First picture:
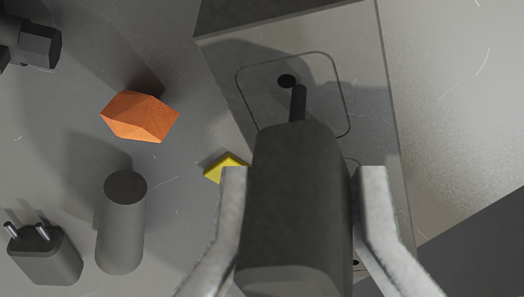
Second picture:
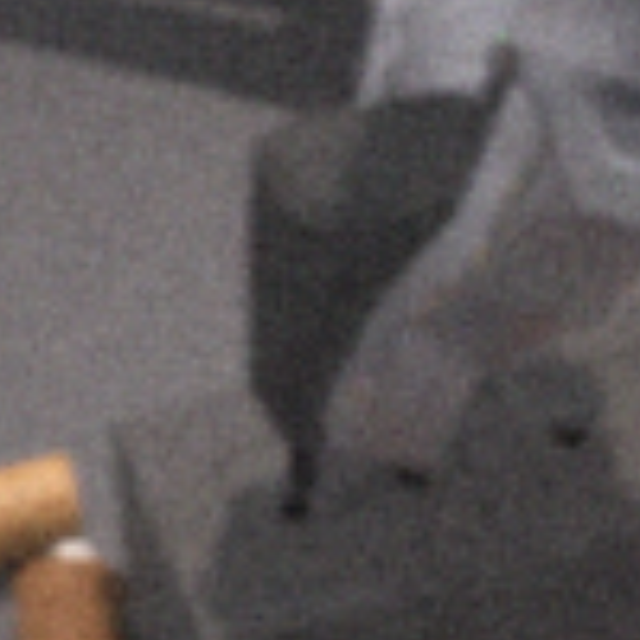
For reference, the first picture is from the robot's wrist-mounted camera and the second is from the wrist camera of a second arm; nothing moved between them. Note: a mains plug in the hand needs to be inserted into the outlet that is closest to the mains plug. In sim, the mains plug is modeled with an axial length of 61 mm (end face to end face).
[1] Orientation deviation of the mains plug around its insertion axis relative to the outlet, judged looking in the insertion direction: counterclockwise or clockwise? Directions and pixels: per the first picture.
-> counterclockwise

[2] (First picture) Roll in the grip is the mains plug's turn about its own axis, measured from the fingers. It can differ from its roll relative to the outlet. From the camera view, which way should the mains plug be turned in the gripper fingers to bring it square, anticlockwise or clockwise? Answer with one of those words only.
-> clockwise

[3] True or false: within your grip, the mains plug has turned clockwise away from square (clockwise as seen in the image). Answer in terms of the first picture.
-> False

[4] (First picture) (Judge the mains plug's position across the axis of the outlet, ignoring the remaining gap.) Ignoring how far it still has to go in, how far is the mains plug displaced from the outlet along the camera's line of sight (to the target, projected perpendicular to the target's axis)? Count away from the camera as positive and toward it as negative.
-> +1 mm

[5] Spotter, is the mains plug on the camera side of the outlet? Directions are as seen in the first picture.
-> No

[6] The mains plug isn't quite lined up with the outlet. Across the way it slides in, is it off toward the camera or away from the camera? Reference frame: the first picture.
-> away

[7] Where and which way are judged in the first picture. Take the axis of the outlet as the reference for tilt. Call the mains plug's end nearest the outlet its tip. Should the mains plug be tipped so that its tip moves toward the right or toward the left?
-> Its tip should move toward the left.

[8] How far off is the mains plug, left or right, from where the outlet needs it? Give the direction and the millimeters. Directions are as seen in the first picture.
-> 4 mm right

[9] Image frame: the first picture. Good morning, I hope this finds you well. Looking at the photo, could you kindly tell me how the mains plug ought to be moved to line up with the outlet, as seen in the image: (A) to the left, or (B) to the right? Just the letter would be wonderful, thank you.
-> A
